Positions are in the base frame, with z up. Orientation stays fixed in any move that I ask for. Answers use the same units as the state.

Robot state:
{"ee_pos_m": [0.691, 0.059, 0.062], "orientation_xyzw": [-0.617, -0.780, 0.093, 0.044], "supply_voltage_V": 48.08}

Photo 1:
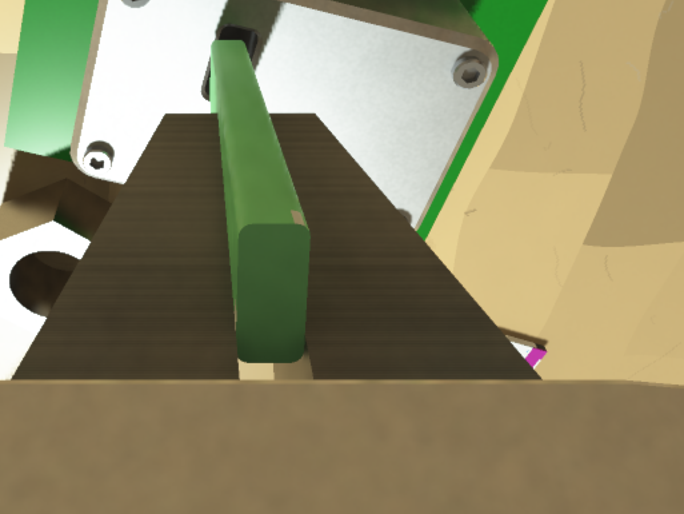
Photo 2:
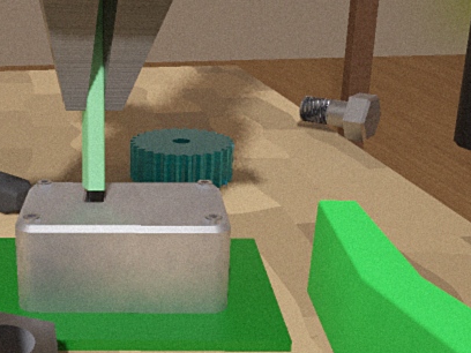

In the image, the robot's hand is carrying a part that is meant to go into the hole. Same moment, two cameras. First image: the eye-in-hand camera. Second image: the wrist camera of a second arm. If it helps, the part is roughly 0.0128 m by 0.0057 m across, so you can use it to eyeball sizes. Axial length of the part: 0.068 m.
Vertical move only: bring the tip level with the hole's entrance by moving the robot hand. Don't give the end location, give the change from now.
[0.000, 0.000, -0.003]

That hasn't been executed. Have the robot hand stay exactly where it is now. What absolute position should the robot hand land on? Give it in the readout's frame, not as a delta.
[0.691, 0.059, 0.062]
